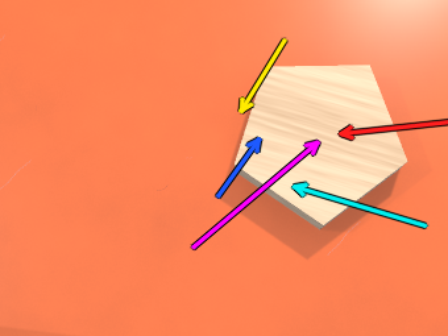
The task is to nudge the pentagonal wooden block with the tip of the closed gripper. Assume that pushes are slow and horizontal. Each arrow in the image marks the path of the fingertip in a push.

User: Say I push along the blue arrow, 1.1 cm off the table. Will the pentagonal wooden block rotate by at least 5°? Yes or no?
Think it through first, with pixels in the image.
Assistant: The push goes from (218, 196) to (258, 139).
In the image, it goes mostly up.
The center of mass is at (318, 140).
The push's line passes left of the center of mass.
Pushing up, left of the center of mass, turns it clockwise.
Answer: Yes
